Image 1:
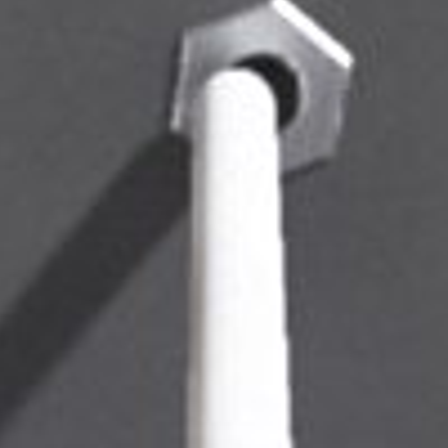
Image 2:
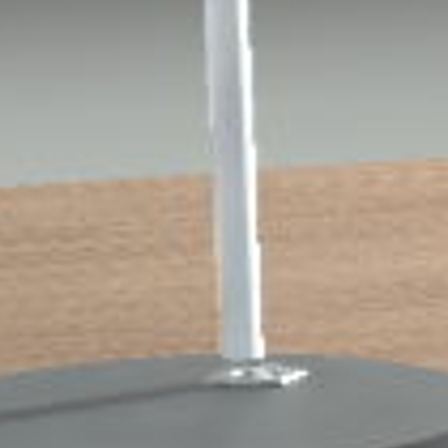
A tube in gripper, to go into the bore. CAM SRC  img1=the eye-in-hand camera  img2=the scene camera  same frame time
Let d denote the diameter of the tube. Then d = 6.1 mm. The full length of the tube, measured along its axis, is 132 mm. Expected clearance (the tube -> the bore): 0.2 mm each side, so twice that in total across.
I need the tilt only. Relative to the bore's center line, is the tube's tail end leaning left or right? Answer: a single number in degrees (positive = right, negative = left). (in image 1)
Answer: +1
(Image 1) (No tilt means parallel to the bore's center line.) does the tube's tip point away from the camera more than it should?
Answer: no
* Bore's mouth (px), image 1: (260, 96)
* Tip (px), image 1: (233, 111)
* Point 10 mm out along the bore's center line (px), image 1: (260, 140)
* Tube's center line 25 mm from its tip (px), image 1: (235, 244)
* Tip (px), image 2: (241, 355)
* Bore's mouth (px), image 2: (256, 373)
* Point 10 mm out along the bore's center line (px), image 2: (253, 306)
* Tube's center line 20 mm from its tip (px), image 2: (235, 222)
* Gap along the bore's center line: 3 mm
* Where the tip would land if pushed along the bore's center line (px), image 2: (242, 373)
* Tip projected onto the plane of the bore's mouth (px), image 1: (234, 99)
